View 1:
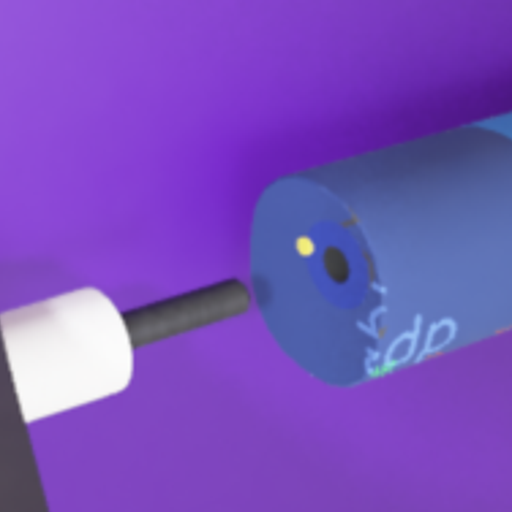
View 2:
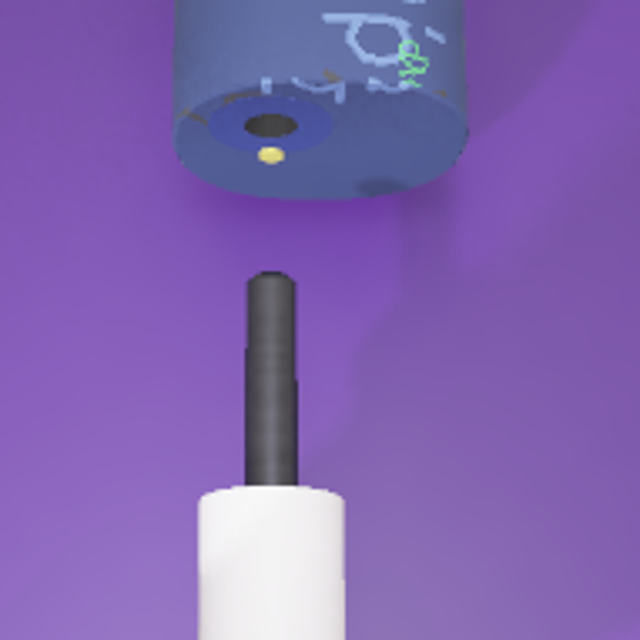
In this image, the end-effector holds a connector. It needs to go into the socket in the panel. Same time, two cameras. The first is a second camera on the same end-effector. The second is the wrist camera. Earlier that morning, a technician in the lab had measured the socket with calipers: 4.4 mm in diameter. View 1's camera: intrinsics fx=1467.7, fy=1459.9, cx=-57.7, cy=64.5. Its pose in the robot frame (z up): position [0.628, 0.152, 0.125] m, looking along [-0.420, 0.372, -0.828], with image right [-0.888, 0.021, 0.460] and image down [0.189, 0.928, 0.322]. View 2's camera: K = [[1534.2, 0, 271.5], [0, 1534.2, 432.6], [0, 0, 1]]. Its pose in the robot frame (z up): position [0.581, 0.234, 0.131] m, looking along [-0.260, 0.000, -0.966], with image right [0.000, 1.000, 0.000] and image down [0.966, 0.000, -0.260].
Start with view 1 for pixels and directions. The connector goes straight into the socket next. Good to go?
Yes. It's lined up and straight, so guide it straight in.

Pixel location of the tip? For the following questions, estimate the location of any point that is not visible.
(241, 294)

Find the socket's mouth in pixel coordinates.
(336, 264)

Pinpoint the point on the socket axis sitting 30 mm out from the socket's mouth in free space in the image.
(108, 336)

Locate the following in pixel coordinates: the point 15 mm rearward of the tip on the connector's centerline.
(125, 331)

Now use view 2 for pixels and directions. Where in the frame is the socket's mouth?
(270, 125)

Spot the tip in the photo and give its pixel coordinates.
(271, 277)

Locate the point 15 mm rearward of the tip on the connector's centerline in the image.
(271, 463)

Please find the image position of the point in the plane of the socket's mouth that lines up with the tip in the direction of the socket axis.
(271, 126)

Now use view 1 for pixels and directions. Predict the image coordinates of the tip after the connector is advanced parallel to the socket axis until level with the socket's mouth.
(335, 264)
